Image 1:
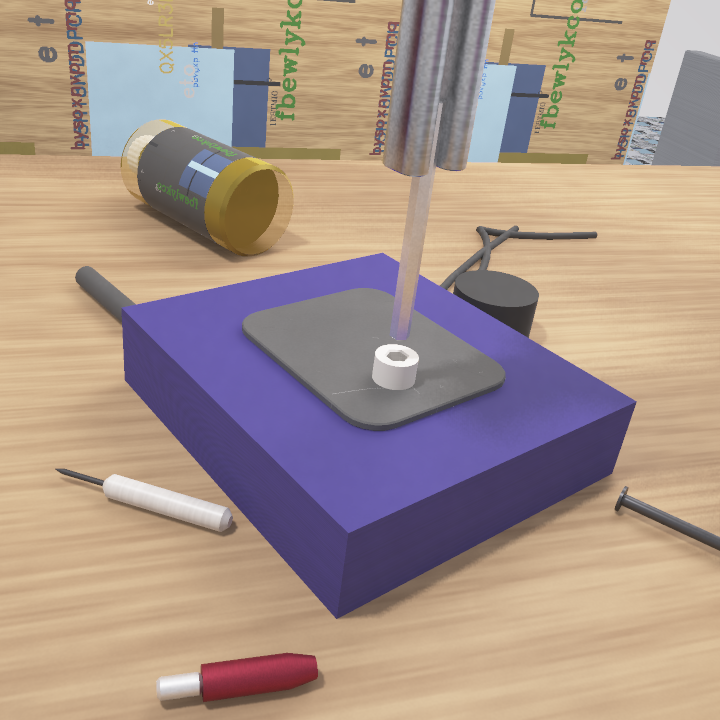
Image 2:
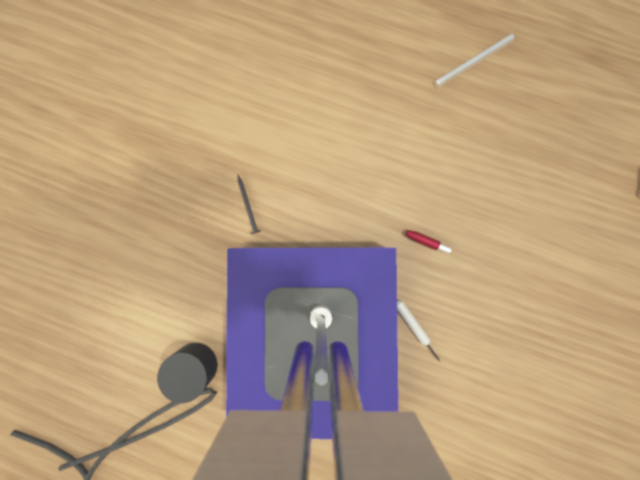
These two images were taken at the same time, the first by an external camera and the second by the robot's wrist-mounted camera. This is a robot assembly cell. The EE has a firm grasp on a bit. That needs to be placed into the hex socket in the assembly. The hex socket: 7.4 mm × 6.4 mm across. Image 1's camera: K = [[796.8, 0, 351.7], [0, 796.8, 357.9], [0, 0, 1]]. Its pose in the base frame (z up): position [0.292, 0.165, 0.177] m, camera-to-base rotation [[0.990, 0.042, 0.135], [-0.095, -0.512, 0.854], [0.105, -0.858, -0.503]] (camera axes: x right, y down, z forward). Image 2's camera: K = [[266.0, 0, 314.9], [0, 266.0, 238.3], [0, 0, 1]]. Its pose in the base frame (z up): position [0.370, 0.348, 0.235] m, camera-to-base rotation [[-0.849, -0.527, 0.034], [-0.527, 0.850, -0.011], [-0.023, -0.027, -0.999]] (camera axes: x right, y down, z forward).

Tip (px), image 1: [399, 336]
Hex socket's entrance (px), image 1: [397, 355]
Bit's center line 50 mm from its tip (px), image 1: [421, 191]
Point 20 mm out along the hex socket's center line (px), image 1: [405, 302]
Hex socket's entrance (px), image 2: [320, 318]
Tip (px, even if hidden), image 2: [321, 321]
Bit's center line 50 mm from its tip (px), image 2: [321, 350]
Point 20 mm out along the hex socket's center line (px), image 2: [320, 327]
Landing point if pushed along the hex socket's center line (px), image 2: [321, 318]
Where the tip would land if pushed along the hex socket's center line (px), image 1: [396, 355]
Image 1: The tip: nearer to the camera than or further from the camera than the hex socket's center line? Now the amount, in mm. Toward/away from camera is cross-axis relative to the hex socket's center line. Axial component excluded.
0.0 mm
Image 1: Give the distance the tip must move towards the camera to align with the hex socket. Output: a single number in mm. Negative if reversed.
0.0
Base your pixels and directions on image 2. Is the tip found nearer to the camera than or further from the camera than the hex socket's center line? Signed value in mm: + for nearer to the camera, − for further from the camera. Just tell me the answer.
-0.1
